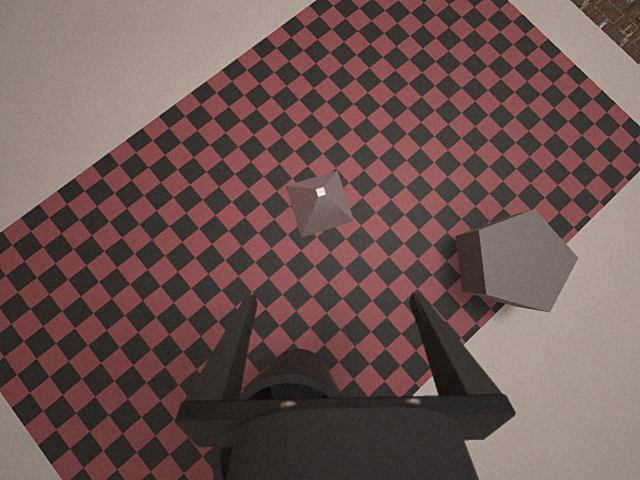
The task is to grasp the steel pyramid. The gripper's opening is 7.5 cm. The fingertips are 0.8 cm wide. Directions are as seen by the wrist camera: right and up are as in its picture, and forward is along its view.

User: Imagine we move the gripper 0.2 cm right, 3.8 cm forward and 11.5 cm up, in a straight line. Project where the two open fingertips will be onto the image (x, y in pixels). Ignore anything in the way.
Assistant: [274, 102] and [392, 103]

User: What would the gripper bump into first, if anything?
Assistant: Nothing
